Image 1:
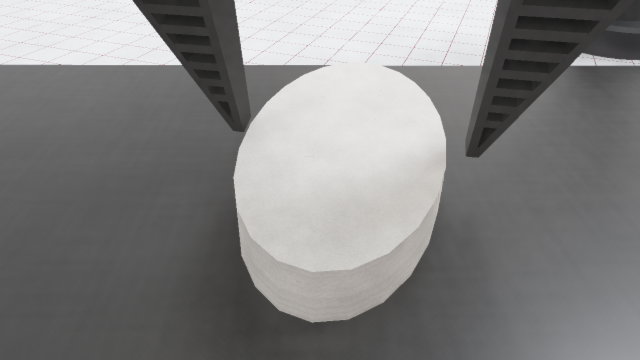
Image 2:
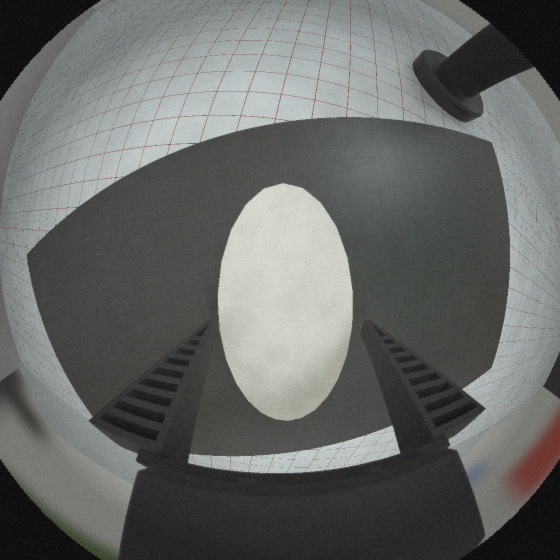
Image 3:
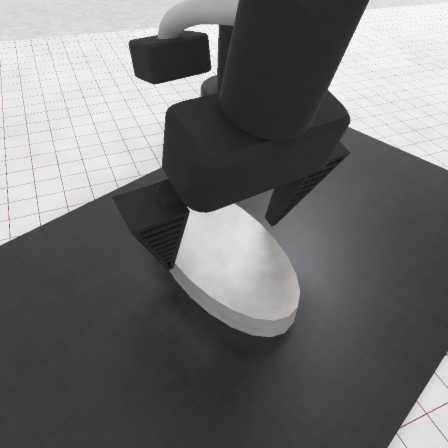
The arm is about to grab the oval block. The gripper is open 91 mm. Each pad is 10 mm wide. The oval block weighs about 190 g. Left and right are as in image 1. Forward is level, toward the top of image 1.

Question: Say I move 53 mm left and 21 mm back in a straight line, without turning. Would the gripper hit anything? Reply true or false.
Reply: true
